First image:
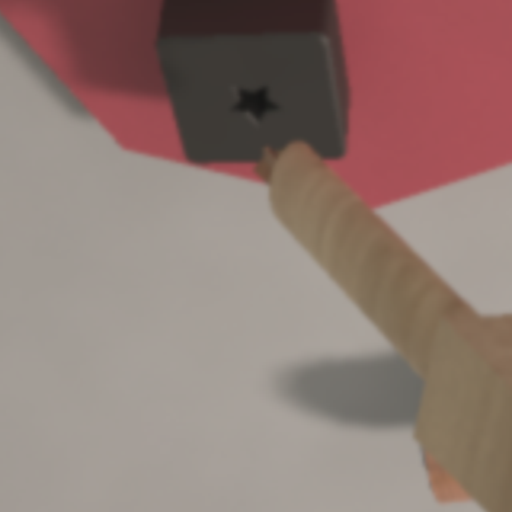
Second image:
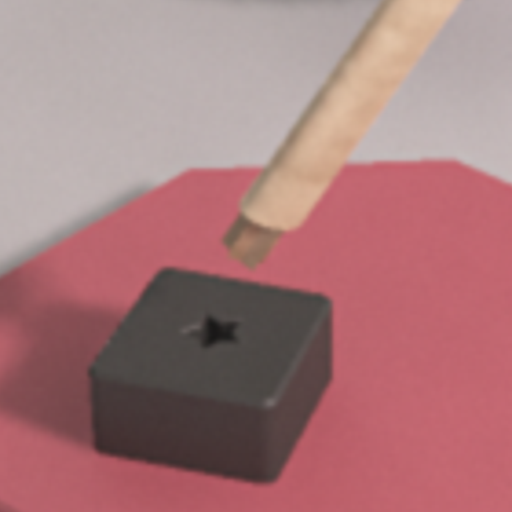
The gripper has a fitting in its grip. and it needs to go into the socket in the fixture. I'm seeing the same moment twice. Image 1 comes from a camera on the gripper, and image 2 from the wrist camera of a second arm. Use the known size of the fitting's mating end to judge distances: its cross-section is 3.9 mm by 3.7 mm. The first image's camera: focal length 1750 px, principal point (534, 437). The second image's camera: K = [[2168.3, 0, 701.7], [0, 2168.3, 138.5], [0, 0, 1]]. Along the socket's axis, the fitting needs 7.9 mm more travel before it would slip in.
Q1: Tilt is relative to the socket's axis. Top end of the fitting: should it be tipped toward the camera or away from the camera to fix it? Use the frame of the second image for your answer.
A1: toward
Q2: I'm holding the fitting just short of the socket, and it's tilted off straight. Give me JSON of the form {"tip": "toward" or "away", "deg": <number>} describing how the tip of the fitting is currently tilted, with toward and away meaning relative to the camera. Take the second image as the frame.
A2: {"tip": "toward", "deg": 6}
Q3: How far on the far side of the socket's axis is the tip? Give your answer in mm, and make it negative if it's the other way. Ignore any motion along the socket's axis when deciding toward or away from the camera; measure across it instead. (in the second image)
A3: -0.7
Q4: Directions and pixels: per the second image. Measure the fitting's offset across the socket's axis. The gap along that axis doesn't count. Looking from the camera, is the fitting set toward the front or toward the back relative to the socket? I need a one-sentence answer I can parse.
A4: It is set toward the front.
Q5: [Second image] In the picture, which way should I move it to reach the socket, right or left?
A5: left
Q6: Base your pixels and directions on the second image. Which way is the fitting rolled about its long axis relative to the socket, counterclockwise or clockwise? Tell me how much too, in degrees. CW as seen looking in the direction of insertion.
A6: clockwise, 22°
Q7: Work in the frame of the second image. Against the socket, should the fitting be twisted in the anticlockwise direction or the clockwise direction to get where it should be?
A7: anticlockwise
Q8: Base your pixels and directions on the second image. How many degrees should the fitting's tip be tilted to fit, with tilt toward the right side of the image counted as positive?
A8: 33°
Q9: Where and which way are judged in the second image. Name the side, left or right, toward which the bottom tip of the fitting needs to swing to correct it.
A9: right
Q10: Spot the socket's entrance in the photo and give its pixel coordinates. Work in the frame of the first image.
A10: (254, 104)
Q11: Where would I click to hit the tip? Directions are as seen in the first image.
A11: (273, 162)
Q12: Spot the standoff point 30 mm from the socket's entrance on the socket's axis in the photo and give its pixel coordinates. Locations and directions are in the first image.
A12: (226, 355)
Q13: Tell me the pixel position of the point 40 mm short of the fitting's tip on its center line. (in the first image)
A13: (472, 369)
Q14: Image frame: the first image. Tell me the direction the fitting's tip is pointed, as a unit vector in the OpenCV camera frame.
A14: [-0.48, -0.50, 0.72]
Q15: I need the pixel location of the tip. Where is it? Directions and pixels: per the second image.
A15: (240, 255)
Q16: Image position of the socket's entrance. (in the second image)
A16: (214, 330)
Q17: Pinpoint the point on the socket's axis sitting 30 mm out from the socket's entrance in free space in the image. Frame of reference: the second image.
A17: (204, 10)
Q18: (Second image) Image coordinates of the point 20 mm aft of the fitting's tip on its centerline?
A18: (377, 62)
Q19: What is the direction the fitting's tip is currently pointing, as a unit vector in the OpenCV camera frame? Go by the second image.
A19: [-0.59, 0.77, 0.23]
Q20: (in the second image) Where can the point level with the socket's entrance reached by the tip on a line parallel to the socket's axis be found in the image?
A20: (242, 334)
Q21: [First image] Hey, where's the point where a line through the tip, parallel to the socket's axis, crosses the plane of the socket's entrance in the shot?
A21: (278, 101)
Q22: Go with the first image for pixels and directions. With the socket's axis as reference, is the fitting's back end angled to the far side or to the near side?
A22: near side
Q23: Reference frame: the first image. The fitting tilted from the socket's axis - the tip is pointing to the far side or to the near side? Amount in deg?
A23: far side, 25°
